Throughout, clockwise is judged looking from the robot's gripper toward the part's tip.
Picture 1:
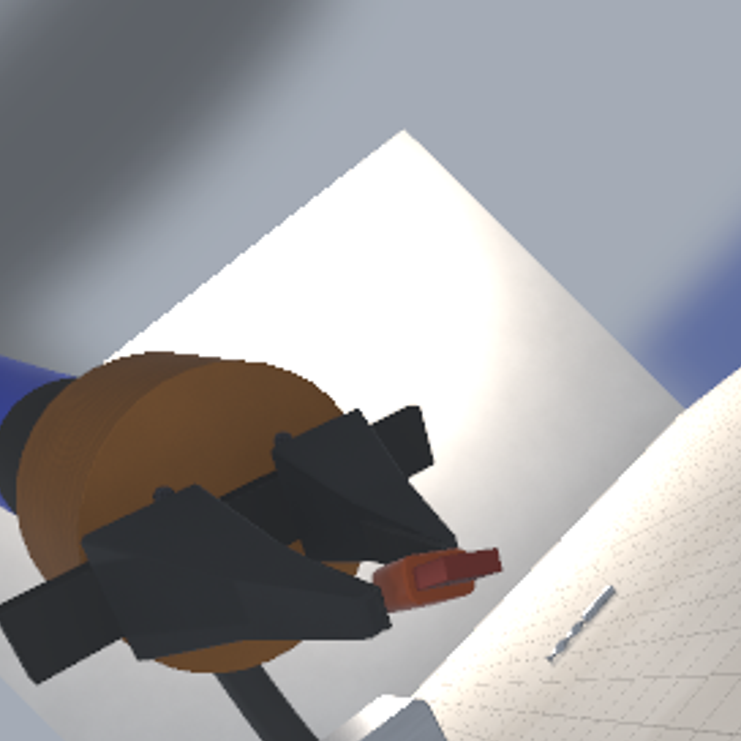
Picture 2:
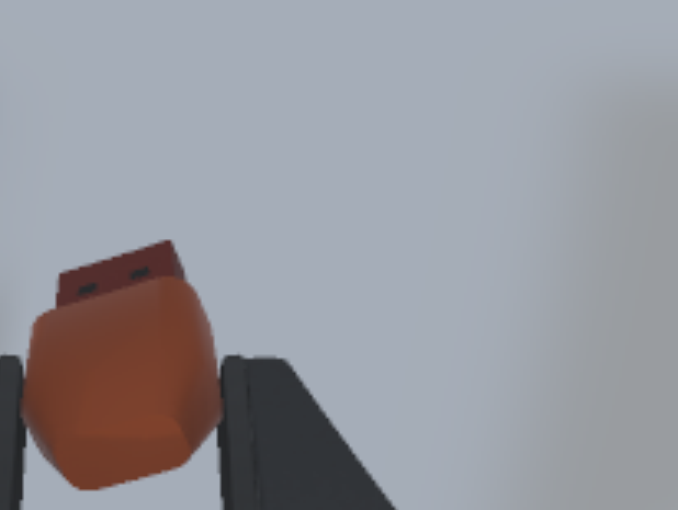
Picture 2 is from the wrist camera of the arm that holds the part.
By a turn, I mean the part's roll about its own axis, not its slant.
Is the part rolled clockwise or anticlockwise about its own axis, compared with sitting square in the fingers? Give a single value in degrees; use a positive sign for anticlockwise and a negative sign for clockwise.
+21
